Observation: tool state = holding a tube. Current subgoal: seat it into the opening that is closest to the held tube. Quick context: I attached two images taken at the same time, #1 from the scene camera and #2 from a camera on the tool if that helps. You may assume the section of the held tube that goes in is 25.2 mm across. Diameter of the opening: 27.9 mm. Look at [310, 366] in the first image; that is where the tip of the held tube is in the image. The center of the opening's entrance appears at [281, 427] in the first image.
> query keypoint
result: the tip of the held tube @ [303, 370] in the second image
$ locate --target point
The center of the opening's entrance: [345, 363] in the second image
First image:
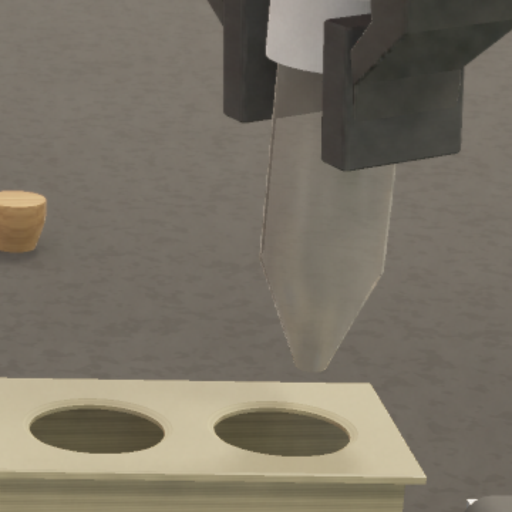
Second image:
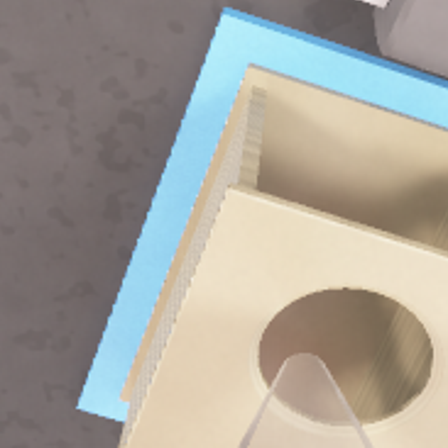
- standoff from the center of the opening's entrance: 10 mm
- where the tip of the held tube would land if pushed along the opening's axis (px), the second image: [304, 314]
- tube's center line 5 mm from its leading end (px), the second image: [304, 401]
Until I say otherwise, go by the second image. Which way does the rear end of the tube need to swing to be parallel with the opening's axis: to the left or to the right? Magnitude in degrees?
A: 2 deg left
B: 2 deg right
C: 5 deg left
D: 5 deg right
A
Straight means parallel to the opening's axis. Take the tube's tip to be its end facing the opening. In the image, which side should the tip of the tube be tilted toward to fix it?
Right
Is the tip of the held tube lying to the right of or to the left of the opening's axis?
left
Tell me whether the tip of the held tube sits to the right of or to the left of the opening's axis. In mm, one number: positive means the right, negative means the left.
-6
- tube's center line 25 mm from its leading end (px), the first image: [322, 252]
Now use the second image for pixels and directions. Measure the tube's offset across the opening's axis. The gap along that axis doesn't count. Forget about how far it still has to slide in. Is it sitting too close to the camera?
Yes
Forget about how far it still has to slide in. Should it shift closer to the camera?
No
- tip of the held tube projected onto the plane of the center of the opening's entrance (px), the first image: [306, 412]
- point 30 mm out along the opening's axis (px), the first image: [292, 288]
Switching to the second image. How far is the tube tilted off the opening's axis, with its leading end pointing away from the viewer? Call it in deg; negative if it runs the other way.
0
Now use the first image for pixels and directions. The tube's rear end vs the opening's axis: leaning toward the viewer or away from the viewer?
toward
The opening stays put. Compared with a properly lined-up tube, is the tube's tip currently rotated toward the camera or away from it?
The tip is rotated 2° away from the camera.
